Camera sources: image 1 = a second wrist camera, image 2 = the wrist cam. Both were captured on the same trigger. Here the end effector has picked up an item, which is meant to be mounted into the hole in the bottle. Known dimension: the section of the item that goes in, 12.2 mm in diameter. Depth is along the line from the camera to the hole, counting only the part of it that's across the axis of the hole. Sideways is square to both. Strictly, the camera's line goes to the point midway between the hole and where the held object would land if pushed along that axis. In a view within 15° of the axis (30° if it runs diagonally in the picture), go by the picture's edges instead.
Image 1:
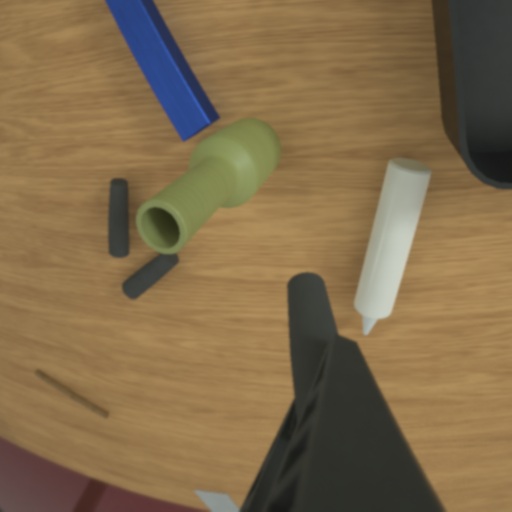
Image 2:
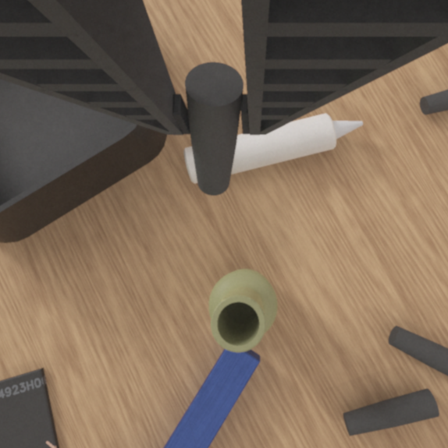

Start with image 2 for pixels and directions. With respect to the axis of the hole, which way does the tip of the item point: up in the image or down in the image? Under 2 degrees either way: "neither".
Down
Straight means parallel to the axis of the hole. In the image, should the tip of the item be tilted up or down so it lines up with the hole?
up
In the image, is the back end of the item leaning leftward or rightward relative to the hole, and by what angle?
Rightward, 5.3°
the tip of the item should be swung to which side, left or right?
right
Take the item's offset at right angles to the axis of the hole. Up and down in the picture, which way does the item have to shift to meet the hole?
Down
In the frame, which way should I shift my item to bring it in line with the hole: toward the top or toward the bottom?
bottom
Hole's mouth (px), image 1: [160, 228]
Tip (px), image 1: [305, 285]
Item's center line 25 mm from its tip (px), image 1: [318, 362]
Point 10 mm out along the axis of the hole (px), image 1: [143, 243]
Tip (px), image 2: [213, 181]
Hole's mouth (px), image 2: [238, 323]
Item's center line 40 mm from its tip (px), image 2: [214, 95]
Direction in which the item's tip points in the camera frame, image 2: [-0.09, 0.47, 0.88]
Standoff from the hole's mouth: 3.7 mm
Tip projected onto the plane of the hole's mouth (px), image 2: [214, 183]
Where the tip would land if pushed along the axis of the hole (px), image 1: [308, 278]
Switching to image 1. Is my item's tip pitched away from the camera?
No.
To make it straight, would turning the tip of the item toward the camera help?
No
